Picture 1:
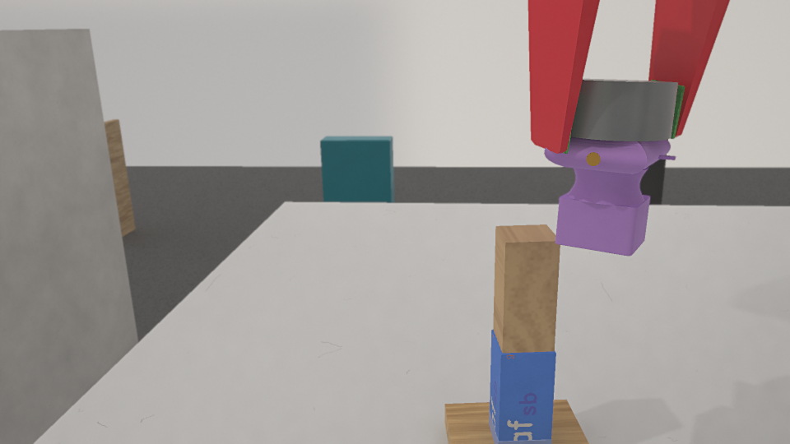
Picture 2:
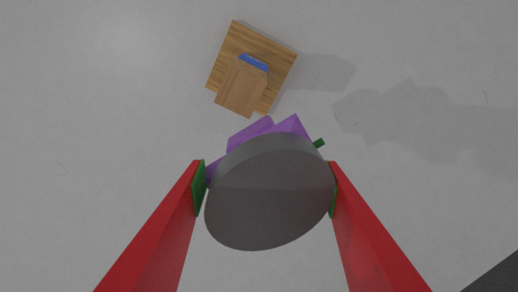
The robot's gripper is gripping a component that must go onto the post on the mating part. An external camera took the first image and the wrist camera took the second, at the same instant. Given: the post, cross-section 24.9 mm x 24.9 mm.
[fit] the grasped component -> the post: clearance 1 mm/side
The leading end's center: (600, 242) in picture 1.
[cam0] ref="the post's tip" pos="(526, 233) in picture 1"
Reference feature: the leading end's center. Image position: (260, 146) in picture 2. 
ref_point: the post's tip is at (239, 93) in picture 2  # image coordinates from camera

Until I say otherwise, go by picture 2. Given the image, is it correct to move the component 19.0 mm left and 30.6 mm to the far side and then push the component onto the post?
No. That move goes the wrong way. Tilt the component's tail end 4 degrees left and 2 degrees to the far side, pivoting on its leading end. Turn it 32 degrees counterclockwise, as seen from its tail end. Move the component 19.0 mm left and 30.6 mm to the near side. Then slide it straight on.
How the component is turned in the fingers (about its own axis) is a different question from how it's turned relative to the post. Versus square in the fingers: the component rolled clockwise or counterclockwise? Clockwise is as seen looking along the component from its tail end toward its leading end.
counterclockwise
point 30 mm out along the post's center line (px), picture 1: (529, 170)
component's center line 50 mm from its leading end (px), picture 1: (613, 125)
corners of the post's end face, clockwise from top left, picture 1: (495, 226), (546, 224), (560, 240), (505, 242)
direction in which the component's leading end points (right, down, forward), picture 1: [-0.03, 0.97, 0.24]
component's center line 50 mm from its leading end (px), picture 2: (265, 182)
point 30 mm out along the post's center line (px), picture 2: (234, 104)
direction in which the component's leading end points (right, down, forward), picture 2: [-0.05, -0.35, 0.94]
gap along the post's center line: 3.2 mm
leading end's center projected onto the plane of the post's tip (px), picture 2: (260, 144)
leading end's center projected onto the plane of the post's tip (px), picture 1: (600, 248)
